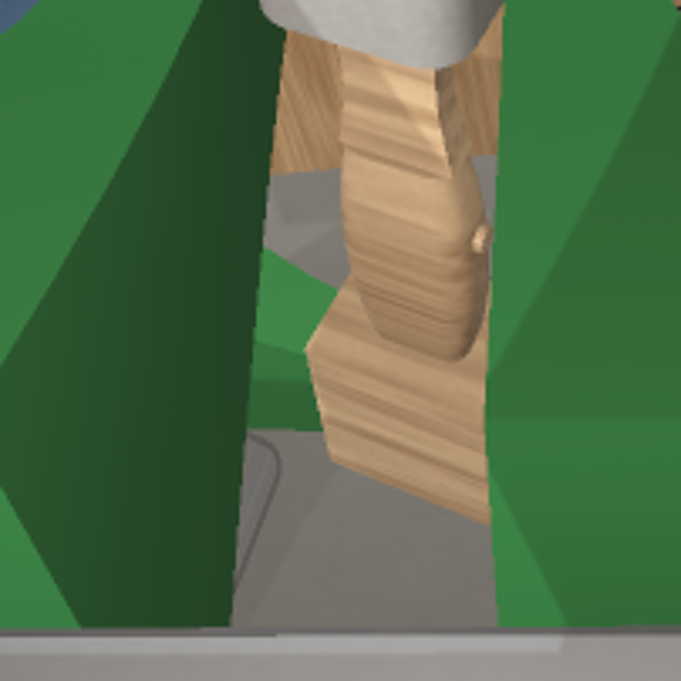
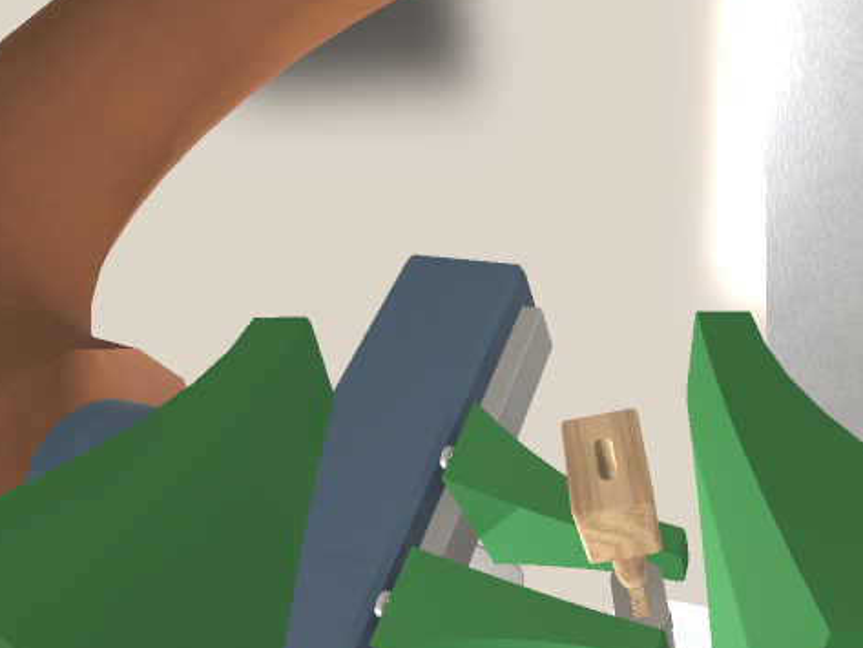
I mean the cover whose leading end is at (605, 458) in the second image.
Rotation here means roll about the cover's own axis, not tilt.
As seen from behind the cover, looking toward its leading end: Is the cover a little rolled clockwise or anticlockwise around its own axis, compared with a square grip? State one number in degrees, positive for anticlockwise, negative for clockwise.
-23
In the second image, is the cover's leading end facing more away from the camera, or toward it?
toward
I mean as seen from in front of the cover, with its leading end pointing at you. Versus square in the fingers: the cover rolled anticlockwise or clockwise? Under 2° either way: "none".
anticlockwise
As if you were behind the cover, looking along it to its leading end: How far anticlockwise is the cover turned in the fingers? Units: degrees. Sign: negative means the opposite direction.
-23
